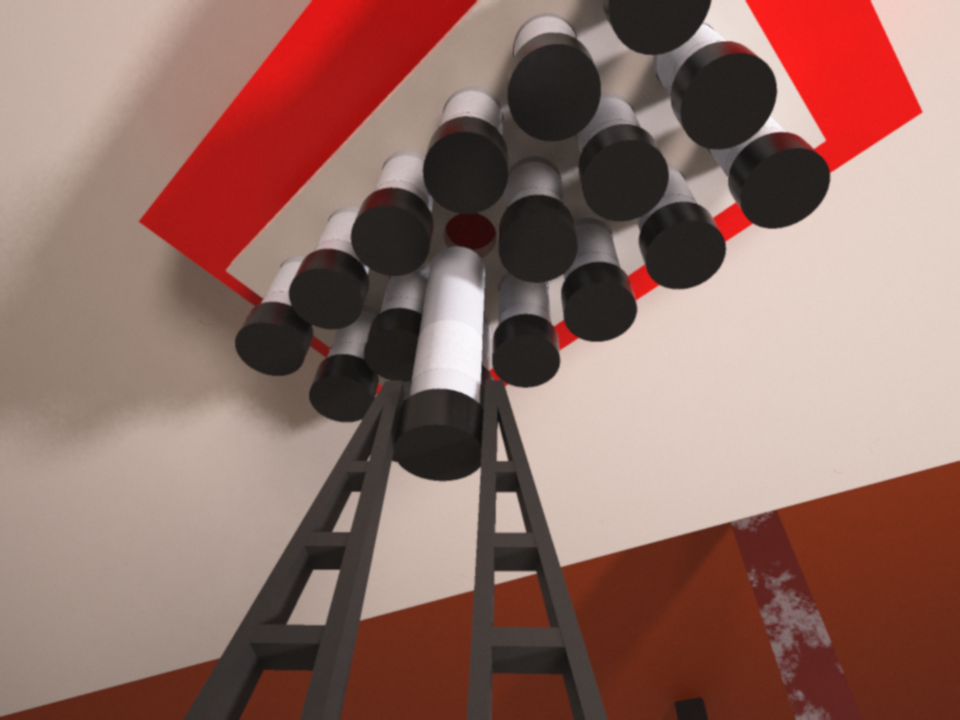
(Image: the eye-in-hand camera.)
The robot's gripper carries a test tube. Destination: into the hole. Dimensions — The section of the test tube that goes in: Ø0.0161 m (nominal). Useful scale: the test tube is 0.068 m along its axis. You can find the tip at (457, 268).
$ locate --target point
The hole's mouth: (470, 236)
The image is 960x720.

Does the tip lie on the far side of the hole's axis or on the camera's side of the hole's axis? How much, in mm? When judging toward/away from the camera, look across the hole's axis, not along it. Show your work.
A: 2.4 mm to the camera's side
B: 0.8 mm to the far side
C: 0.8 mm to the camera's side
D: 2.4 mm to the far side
Tip at (457, 268), hole at (470, 236)
Gap along the axis ≈ 15.4 mm
Pushed straight in, it lands at (460, 242)
Its miss has a component of 6.8 px away from the camera
Scale that way ≈ 2.87 px/mm
Offset = 6.8 / 2.87 = 2.4 mm
=> D
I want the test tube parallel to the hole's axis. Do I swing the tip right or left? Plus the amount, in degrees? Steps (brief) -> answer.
Tip at (457, 268)
50 mm back along its center line: (445, 391)
If it were straight, that would be at (443, 381)
The difference has a component of 2.5 px right
At about 4.33 px/mm, that's 2.5 / 4.33 = 0.6 mm
Its rear end leans asin(0.6 / 50) = 1° that way, so its tip points left
=> 1 deg right
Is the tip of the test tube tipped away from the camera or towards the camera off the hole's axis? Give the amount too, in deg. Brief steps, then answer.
If it were straight, the test tube would be seen about 31° from end-on
It's seen about 35° from end-on
Its rear end leans 35 - 31 = 4° away from the camera, so its tip points towards the camera
=> 4 deg towards
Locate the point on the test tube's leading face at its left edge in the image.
(433, 265)
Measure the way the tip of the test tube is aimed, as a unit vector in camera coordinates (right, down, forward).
[0.02, -0.68, 0.73]
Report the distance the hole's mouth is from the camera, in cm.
19.3 cm
